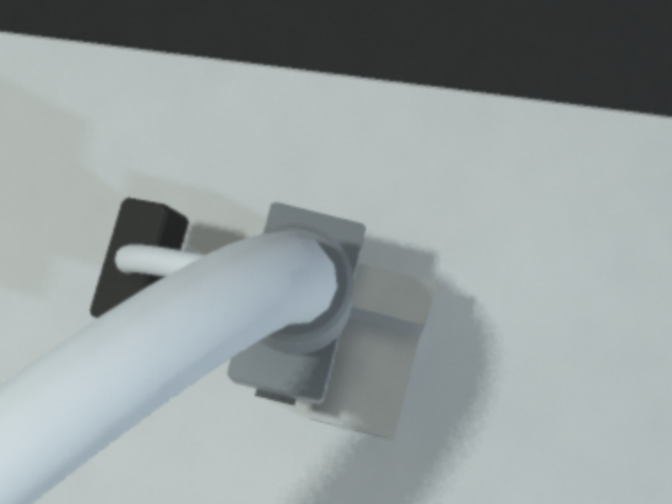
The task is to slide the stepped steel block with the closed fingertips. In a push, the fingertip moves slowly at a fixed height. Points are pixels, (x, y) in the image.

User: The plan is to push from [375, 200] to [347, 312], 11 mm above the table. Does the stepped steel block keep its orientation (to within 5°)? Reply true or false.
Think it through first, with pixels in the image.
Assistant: In the image, it goes mostly down.
The center of mass is at [376, 330].
The push's line passes left of the center of mass.
Pushing down, left of the center of mass, turns it counterclockwise.
Answer: false
